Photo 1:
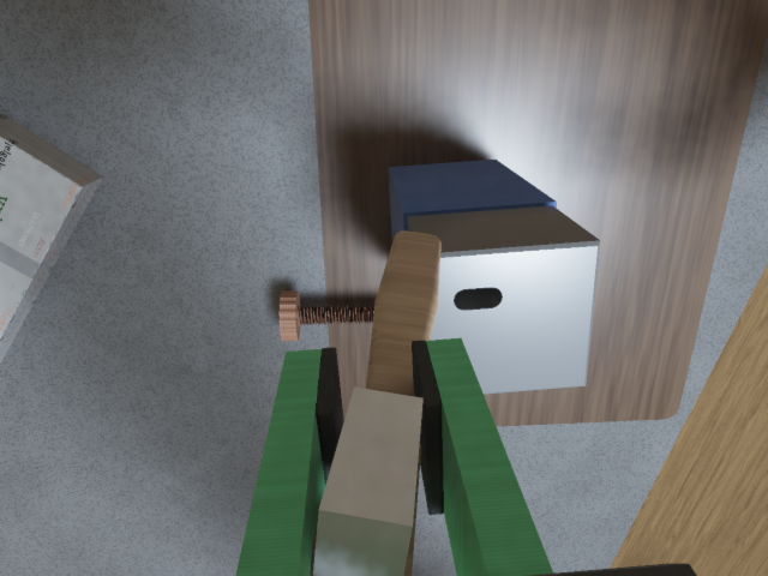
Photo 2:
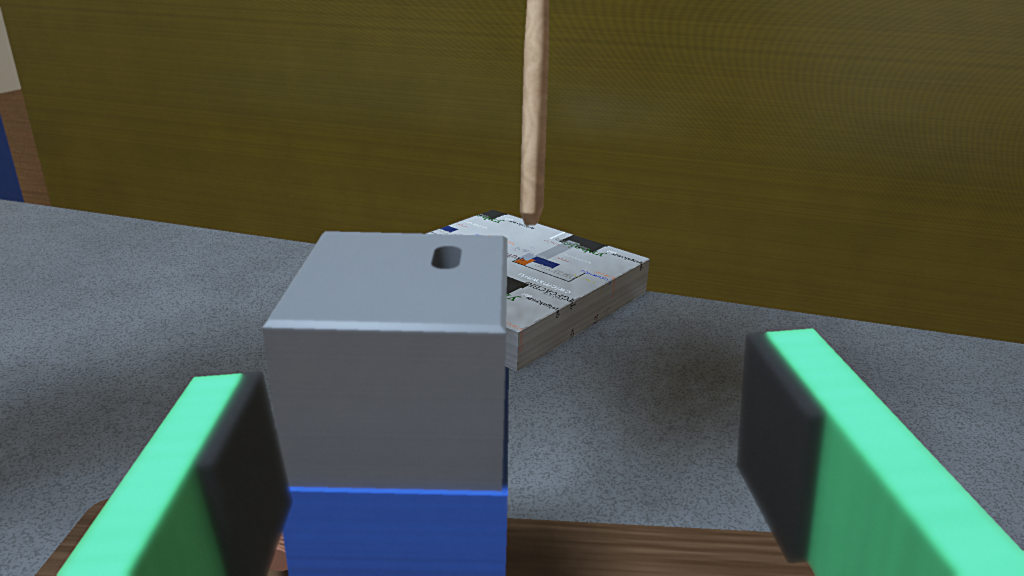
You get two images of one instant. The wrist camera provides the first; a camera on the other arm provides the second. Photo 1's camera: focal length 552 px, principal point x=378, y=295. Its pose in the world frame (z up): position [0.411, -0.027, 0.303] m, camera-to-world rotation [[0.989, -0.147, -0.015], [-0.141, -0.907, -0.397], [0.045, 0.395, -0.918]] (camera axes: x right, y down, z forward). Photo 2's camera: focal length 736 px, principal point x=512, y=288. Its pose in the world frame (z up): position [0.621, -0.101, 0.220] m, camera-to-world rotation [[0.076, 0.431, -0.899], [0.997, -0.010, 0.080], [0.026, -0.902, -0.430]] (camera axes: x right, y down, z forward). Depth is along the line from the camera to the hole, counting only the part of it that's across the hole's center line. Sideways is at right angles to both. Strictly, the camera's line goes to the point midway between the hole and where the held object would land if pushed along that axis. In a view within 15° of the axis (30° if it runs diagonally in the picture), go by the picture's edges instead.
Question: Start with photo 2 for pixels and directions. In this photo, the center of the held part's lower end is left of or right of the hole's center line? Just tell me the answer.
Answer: Right
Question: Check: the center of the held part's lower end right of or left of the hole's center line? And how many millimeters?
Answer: 23.3 mm right
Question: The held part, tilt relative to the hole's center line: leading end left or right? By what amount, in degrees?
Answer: 0 deg
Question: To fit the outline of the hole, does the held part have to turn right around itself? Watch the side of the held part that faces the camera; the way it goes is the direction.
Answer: Yes
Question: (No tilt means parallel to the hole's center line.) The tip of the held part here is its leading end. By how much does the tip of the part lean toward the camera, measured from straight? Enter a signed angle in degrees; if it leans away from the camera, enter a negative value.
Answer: 9°
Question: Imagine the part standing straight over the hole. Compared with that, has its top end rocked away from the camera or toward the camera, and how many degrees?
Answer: Away from the camera, 9 degrees.
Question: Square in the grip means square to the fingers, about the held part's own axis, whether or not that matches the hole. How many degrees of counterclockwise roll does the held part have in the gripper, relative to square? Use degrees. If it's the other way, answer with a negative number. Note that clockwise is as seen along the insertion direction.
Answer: -10
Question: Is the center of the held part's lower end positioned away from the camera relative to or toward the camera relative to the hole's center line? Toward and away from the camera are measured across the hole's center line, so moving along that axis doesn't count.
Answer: Away
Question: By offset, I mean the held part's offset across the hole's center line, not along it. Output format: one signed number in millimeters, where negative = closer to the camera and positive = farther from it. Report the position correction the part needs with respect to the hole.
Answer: -18.3
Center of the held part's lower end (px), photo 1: x=418, y=237
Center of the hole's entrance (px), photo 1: x=478, y=298
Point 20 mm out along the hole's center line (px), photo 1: x=492, y=326
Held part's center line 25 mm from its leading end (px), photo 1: x=412, y=268
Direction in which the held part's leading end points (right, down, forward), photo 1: [0.12, -0.41, 0.91]
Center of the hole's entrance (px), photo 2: x=446, y=257
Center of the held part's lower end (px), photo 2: x=531, y=222
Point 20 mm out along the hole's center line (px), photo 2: x=445, y=184
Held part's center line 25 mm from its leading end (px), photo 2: x=534, y=134
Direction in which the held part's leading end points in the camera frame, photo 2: [-0.02, 0.96, 0.28]
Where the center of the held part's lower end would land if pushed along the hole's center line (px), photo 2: x=531, y=233
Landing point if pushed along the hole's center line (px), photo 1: x=416, y=234
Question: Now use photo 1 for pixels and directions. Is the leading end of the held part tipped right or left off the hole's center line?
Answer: Right
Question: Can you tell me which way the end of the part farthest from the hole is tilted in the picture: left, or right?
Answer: Left
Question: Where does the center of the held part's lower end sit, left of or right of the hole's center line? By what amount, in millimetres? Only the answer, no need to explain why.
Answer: 8.9 mm left
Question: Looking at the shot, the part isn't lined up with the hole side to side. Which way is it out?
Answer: Left
